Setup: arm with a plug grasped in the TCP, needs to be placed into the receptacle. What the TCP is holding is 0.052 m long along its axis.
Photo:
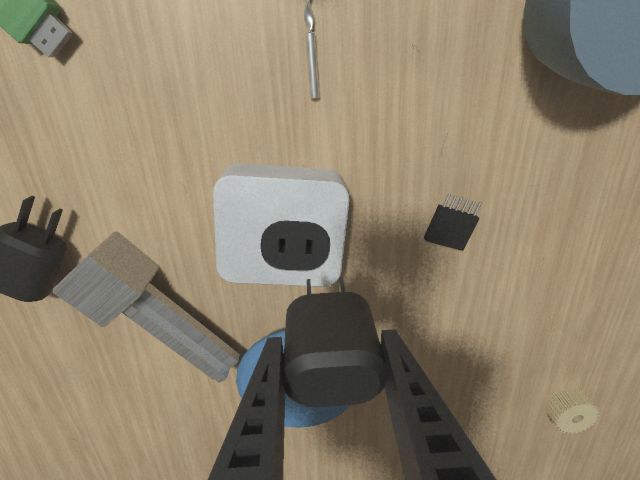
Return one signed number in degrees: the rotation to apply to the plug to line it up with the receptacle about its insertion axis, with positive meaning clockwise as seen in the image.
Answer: 7

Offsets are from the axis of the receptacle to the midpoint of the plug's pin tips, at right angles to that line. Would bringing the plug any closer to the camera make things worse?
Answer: No

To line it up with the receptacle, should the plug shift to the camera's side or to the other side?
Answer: the camera's side

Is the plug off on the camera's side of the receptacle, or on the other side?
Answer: the other side

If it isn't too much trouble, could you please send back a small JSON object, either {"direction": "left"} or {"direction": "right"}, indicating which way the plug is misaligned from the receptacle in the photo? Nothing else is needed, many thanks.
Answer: {"direction": "right"}

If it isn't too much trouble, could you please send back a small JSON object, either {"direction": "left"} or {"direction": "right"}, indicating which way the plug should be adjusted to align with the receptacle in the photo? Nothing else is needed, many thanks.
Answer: {"direction": "left"}
